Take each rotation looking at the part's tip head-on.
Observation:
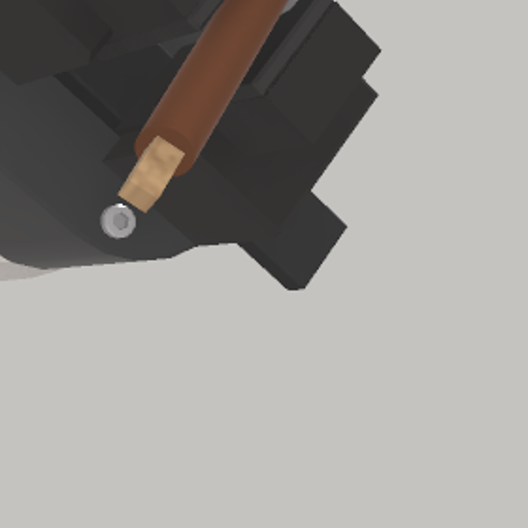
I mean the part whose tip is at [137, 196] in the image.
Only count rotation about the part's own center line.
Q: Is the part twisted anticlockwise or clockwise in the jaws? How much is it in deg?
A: 14.9 degrees anticlockwise

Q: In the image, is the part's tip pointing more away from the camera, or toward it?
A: Toward
